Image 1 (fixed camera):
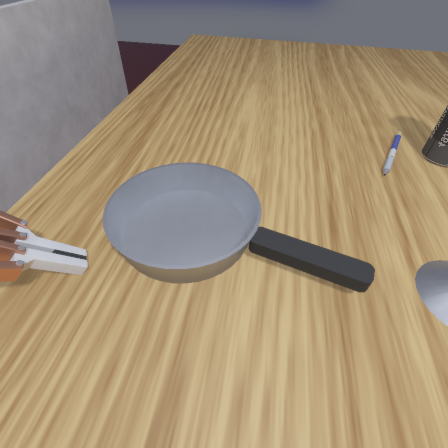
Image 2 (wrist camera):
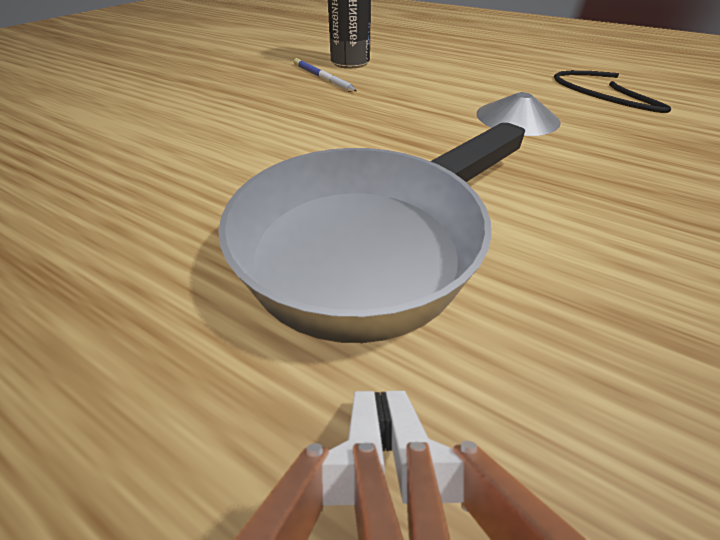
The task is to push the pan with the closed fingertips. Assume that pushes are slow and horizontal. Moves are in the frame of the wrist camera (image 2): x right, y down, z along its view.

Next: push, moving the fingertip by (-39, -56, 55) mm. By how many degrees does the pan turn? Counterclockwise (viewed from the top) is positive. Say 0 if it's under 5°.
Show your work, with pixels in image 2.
The push goes from (380, 404) to (307, 274).
In image 2, it goes mostly up.
The center of mass is at (365, 236). Projected to the push's height, it's at (364, 243).
The push's line passes left of the center of mass.
Pushing up, left of the center of mass, turns it clockwise.
Answer: -22

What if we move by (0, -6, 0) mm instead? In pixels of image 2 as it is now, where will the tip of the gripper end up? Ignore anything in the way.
(380, 390)
